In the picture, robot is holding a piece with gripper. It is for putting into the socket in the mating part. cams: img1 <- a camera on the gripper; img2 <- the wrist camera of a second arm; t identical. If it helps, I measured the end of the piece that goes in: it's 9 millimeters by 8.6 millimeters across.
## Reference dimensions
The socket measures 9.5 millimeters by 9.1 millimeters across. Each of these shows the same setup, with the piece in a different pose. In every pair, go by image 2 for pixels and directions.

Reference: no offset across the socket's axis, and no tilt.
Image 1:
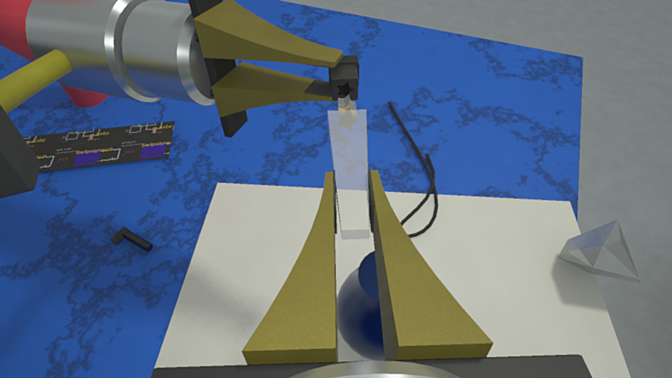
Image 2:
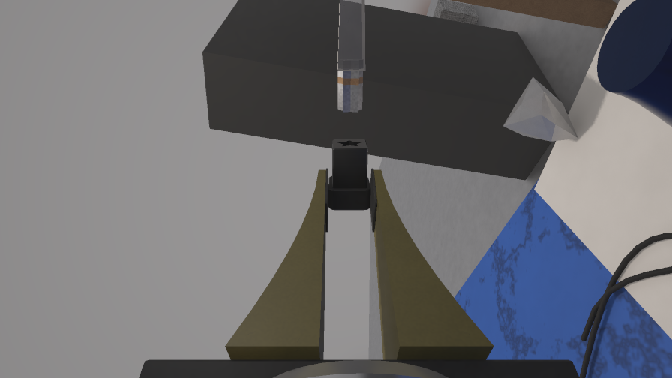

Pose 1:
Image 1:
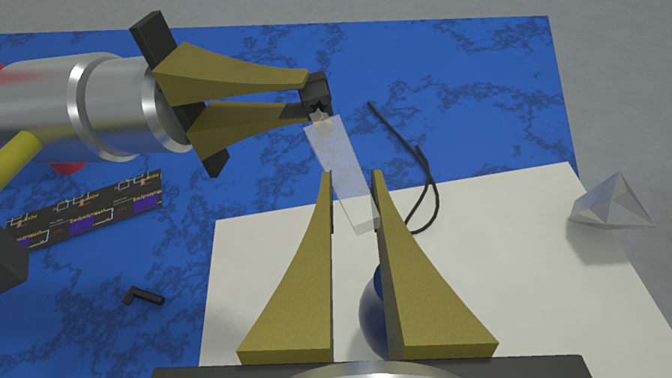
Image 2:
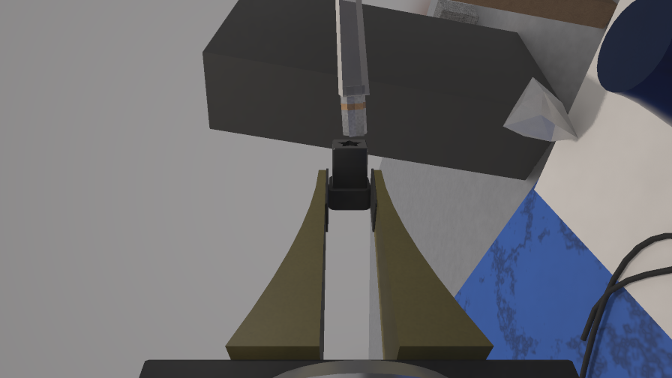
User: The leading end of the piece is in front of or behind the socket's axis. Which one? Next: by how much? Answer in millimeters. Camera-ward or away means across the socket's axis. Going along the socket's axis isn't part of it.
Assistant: 1 mm in front

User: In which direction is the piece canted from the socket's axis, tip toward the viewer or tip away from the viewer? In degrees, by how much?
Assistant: 4 deg toward

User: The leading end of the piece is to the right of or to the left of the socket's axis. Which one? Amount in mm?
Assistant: 2 mm right

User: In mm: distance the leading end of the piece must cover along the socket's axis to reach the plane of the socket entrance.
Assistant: 4 mm

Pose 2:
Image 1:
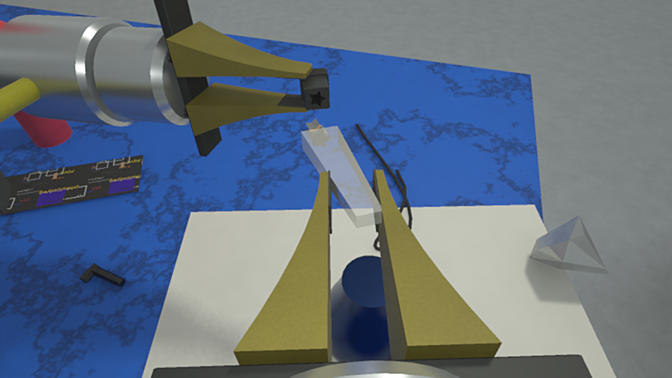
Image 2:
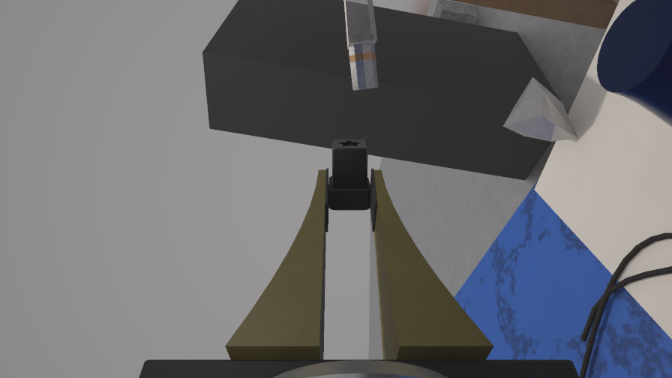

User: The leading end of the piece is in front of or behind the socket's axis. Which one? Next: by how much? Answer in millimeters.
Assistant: 4 mm in front

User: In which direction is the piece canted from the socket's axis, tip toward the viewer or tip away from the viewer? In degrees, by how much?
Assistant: 8 deg toward

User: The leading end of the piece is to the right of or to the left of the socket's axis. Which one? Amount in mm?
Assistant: 5 mm right

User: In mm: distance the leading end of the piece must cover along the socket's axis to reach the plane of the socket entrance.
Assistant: 21 mm

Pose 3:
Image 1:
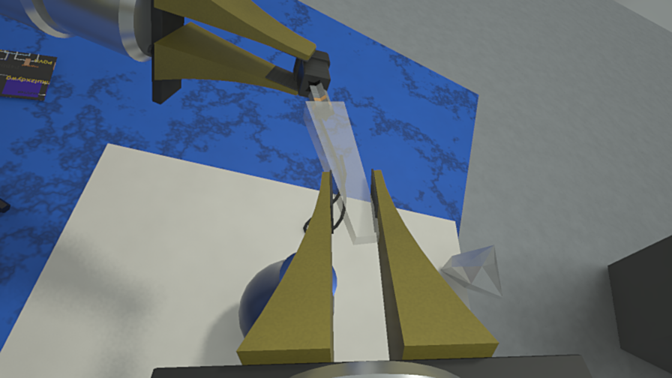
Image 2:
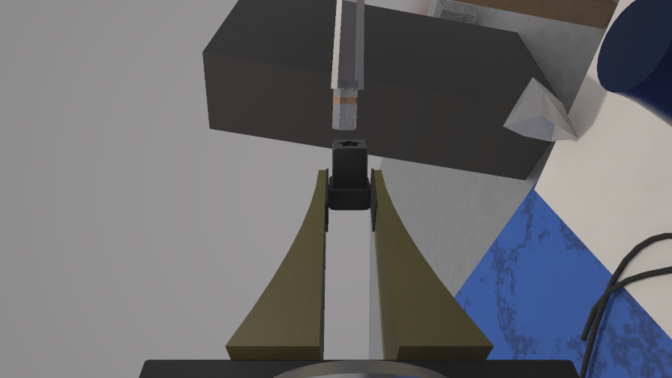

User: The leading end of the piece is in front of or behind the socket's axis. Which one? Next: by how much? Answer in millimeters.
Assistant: 0 mm

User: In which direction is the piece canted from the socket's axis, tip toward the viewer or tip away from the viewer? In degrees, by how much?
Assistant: 8 deg toward

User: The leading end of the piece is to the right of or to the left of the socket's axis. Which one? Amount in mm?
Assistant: 2 mm left

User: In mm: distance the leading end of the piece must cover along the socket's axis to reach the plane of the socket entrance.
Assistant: 5 mm

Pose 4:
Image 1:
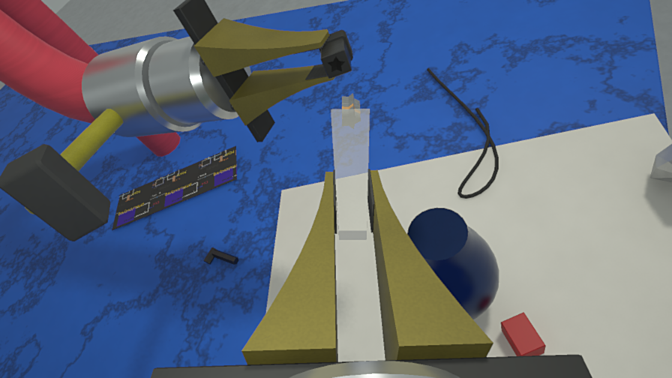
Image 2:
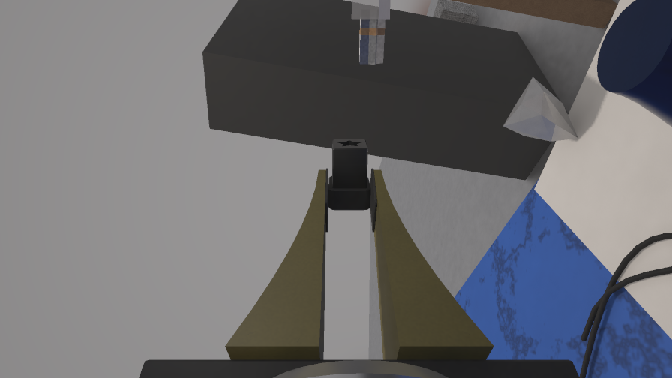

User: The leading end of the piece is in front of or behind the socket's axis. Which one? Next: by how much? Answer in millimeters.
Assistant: 4 mm behind

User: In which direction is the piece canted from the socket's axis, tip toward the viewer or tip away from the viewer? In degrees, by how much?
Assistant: 2 deg away

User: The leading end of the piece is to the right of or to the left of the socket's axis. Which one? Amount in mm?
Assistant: 7 mm right

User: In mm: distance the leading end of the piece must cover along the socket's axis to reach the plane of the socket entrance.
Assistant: 29 mm

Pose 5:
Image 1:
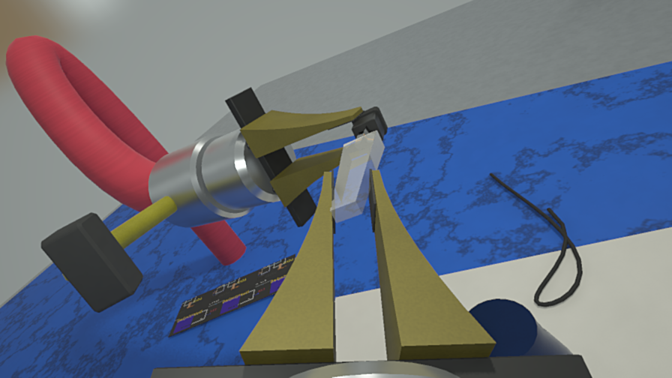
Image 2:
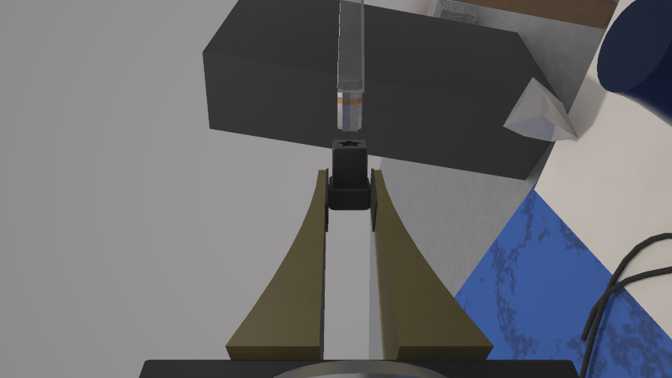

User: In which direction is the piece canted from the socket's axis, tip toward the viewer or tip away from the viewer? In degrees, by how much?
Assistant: 0 deg

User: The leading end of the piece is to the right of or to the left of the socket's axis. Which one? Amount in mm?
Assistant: 0 mm

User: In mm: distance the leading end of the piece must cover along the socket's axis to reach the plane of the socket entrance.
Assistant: 5 mm
